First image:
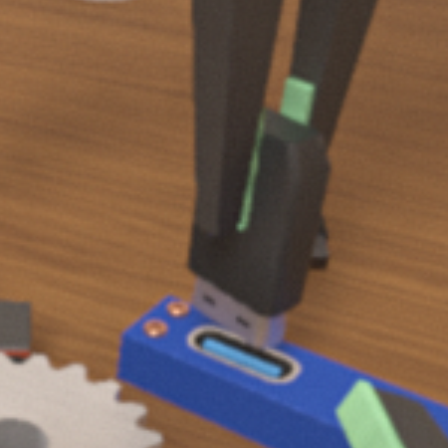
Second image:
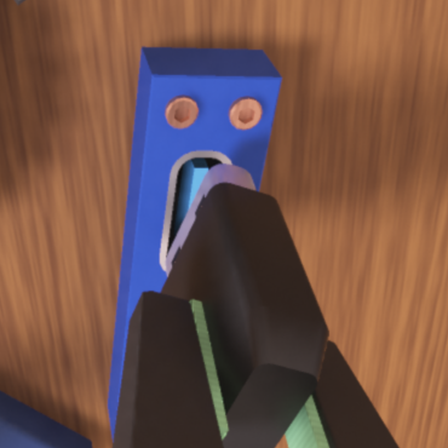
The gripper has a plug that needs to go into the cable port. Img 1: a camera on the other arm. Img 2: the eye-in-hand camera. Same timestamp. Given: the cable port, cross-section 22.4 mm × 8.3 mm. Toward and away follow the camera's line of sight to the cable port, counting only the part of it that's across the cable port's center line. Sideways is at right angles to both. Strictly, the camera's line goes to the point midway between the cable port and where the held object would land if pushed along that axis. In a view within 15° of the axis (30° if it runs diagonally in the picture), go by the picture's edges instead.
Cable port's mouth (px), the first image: x=242, y=353
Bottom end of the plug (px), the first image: x=236, y=320
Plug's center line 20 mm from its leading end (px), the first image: x=249, y=241
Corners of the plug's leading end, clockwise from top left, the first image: x=186, y=303, x=211, y=290, x=288, y=338, x=262, y=353
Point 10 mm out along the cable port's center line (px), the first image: x=250, y=315
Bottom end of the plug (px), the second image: x=207, y=223
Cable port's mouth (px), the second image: x=195, y=217
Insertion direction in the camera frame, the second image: [-0.06, -0.62, 0.79]
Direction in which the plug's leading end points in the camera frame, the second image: [0.00, -0.62, 0.79]
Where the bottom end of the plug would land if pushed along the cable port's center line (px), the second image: x=198, y=201
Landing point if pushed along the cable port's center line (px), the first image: x=230, y=348
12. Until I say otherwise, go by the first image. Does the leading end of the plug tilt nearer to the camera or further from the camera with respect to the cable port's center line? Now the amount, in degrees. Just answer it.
Further, 3°
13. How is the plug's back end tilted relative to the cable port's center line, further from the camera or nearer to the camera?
Nearer
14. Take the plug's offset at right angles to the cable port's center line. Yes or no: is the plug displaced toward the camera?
No
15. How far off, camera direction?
1.2 mm too far from the camera.
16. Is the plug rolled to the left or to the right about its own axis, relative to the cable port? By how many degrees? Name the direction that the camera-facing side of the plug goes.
Left, 16°
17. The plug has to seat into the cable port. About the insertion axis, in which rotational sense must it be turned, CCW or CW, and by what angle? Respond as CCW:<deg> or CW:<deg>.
CCW:16
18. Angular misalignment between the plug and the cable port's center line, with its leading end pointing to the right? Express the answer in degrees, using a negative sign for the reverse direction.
1
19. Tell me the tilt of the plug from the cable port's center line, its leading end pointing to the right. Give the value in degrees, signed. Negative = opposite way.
1
